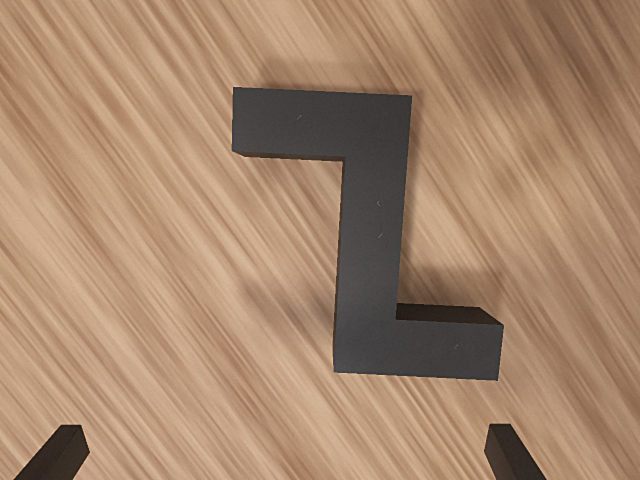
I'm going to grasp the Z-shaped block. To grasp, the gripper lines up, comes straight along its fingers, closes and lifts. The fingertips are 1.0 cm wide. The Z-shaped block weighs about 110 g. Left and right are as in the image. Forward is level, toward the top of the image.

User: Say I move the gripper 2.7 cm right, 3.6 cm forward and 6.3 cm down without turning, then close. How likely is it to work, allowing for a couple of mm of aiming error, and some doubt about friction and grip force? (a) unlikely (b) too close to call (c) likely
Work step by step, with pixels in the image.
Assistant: Open fingertips: (241, 256) and (491, 254)
Their height above the table: 2.3 cm
Way in: clear.
The fingers overlap it by 0.3 cm from their tips.
Width at the pads: 2.3 cm
Once gripped, the pads press on it head-on.
Weight: about 110 g
Center of mass: (367, 236)
The pads can hold that.
Answer: c

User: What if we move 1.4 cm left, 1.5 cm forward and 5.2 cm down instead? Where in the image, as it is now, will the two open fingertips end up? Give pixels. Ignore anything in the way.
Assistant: (129, 315) and (392, 314)

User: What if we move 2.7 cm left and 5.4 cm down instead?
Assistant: (101, 351) and (357, 349)

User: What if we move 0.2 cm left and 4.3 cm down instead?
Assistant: (154, 363) and (431, 362)

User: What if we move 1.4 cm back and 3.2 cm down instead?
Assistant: (148, 416) and (444, 415)

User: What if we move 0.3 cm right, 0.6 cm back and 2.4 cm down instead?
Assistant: (145, 409) and (463, 408)
